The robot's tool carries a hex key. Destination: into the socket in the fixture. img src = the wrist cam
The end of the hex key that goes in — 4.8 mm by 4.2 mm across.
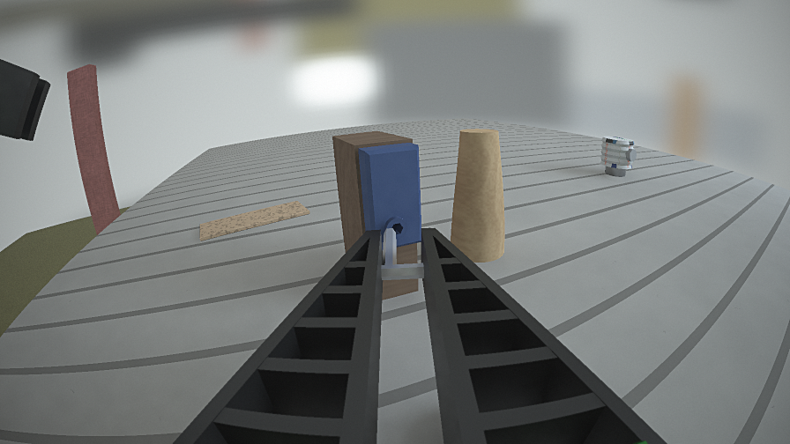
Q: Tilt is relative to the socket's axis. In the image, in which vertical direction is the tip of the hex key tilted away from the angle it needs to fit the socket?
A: Up
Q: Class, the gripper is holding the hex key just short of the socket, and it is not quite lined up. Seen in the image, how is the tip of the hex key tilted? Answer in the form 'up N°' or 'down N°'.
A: up 2°
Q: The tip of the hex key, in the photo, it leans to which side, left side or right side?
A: right
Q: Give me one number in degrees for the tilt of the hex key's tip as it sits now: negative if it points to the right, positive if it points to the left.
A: -21°
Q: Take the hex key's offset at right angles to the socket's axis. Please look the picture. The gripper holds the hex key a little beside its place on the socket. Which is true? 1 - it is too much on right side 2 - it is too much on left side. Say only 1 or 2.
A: 2
